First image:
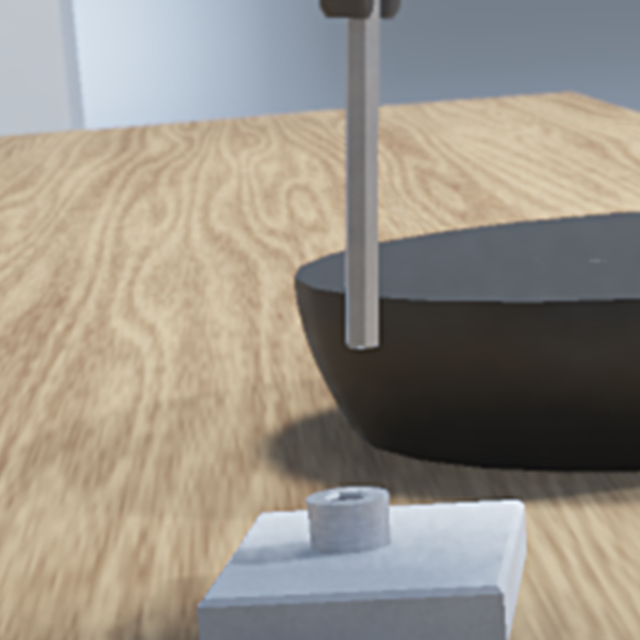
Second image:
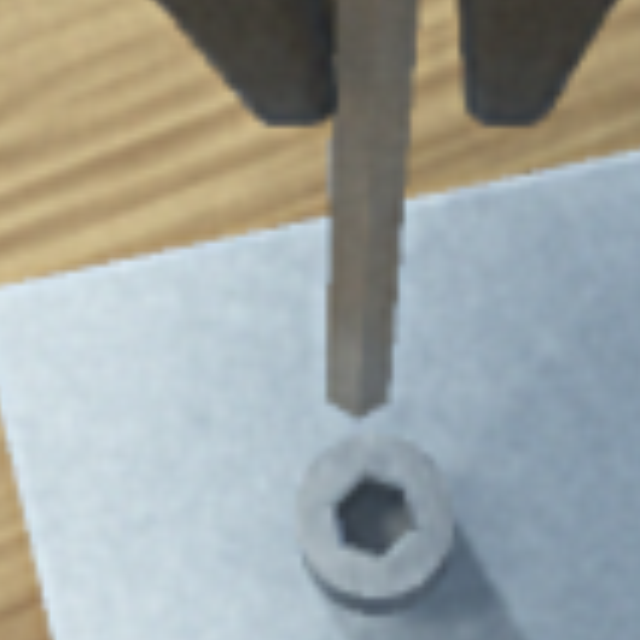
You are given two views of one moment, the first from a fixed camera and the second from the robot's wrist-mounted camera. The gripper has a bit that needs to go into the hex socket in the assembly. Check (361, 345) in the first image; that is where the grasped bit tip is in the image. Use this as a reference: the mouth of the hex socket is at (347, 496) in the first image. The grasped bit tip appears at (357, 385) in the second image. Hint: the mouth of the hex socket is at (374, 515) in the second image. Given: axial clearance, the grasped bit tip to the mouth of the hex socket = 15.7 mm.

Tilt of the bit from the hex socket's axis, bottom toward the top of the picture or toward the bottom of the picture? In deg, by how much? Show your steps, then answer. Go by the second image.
Bottom at (357, 385)
30 mm back along its center line: (371, 109)
If it were straight, that would be at (336, 183)
The difference has a component of 76.2 px toward the top of the picture
At about 26.7 px/mm, that's 76.2 / 26.7 = 2.9 mm
Its tail end leans asin(2.9 / 30) = 6° that way, so its bottom points toward the bottom of the picture
So: Down, 6°
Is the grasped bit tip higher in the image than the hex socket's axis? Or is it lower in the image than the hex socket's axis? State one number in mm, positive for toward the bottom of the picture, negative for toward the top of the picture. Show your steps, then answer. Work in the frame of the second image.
Bottom at (357, 385), hex socket at (374, 515)
Gap along the axis ≈ 15.7 mm
Pushed straight in, it lands at (365, 462)
Its miss has a component of 52.5 px toward the top of the picture
Scale that way ≈ 19.41 px/mm
Offset = 52.5 / 19.41 = 2.7 mm
So: -2.7
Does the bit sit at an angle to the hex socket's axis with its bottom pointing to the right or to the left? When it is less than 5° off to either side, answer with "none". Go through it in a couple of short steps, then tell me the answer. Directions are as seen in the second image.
Bottom at (357, 385)
30 mm back along its center line: (371, 109)
If it were straight, that would be at (336, 183)
The difference has a component of 34.9 px to the right
At about 25.95 px/mm, that's 34.9 / 25.95 = 1.3 mm
Its tail end leans asin(1.3 / 30) = 2° that way, so its bottom points to the left
So: none
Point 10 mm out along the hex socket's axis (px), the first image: (339, 401)
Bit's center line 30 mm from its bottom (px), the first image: (362, 48)
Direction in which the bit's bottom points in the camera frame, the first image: [-0.01, 0.96, 0.29]
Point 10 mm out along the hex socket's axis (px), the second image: (369, 471)
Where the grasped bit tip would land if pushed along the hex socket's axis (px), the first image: (373, 495)
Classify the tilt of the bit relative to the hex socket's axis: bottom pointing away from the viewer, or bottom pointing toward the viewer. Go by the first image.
Away
